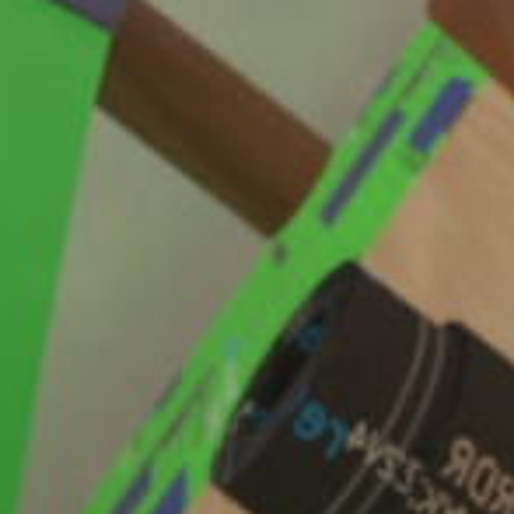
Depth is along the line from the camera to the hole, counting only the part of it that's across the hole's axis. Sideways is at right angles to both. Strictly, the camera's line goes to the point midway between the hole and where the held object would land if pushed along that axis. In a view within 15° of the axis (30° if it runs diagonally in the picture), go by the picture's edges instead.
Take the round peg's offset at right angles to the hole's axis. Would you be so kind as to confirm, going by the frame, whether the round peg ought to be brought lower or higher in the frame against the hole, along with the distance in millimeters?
Lower, 17.0 mm
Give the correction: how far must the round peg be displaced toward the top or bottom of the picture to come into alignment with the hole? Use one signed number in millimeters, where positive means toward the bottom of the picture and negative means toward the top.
+17.0 mm
